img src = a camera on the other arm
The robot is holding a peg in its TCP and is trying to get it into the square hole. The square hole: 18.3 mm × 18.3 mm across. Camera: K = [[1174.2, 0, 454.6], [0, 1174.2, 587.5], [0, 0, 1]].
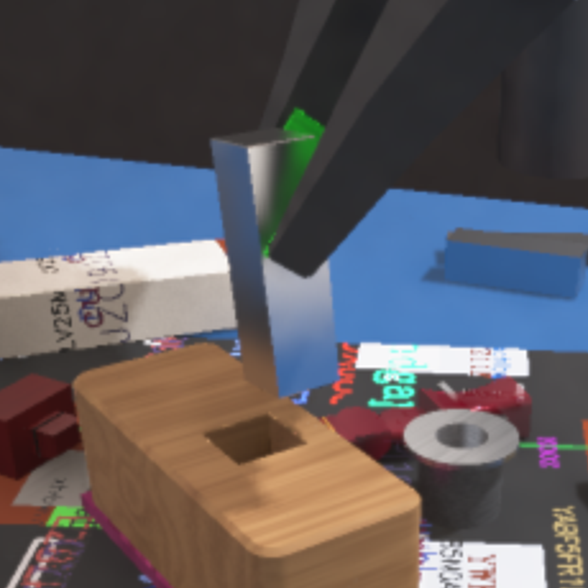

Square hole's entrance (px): (254, 438)
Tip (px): (292, 381)
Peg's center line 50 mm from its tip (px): (265, 161)
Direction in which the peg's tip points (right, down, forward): [0.04, 0.86, 0.51]
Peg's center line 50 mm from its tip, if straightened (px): (280, 166)
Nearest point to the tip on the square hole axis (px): (250, 390)
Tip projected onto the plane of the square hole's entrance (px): (294, 429)
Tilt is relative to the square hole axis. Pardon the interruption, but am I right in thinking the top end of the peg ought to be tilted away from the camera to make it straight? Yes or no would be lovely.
No
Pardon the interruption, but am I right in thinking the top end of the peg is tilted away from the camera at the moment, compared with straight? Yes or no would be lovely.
Yes
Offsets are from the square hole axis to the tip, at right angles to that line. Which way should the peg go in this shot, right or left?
It should go left.
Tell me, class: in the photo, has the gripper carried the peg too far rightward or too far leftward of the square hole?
It has carried it too far rightward.
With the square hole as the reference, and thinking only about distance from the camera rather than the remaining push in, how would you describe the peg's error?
Further from the camera than the target
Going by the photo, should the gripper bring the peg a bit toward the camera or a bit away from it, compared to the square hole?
A bit toward the camera, 4 mm.
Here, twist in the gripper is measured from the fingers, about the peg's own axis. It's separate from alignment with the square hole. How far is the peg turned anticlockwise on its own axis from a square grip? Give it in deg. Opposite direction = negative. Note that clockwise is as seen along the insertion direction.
9.7
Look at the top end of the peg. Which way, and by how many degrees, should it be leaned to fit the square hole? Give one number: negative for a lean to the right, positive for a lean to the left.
-3.5°
